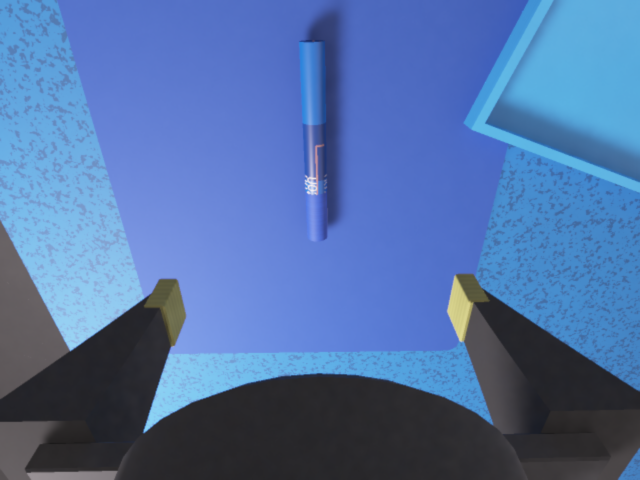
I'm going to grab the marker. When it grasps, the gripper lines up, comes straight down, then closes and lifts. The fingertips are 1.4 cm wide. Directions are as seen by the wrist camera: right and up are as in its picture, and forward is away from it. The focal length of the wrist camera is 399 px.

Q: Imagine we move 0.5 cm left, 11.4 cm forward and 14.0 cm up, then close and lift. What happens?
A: It's held firmly, and lifts cleanly.

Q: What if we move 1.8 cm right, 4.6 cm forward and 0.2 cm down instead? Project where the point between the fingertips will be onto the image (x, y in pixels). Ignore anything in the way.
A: [357, 286]
